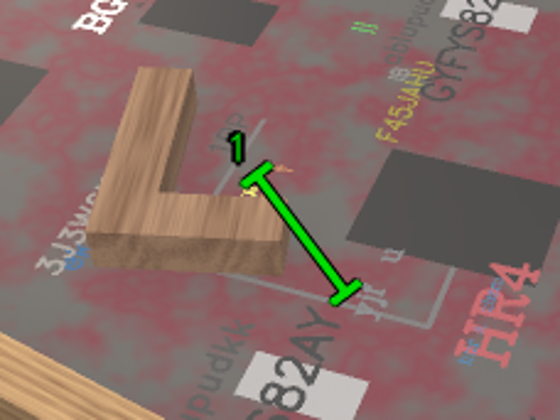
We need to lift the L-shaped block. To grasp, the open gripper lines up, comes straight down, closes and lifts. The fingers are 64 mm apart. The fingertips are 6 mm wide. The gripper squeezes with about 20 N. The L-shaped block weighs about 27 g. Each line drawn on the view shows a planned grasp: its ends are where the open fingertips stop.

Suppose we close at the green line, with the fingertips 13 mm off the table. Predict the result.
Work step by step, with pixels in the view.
Open fingertips: (256, 174) and (345, 292)
Way in: clear.
The fingers overlap it by 4 mm from their tips.
They meet a corner or a slope.
That's too steep for friction to hold.
Answer: It slips out as the fingers close.
